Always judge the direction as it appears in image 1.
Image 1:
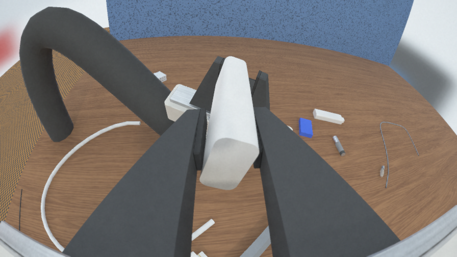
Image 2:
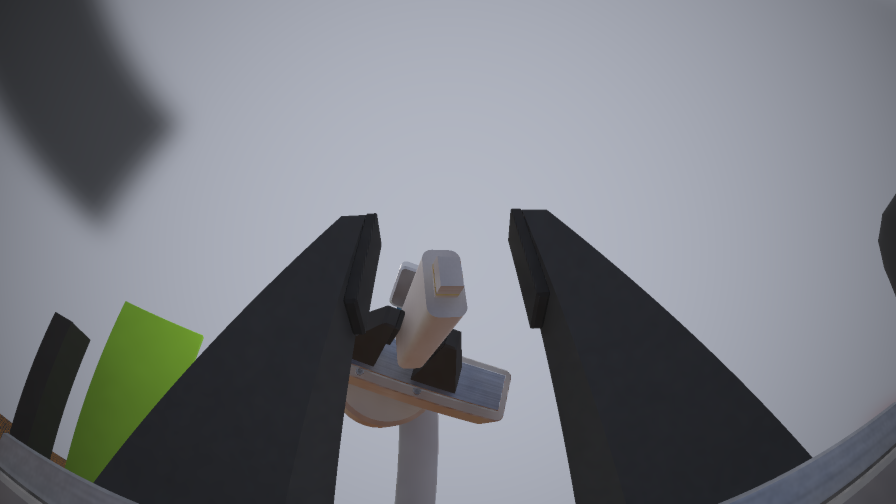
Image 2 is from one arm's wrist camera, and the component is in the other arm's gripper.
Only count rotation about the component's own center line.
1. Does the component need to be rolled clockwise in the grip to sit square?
no
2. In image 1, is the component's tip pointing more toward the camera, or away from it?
away
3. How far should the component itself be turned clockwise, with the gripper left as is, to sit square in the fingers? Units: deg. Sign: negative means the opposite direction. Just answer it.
-21
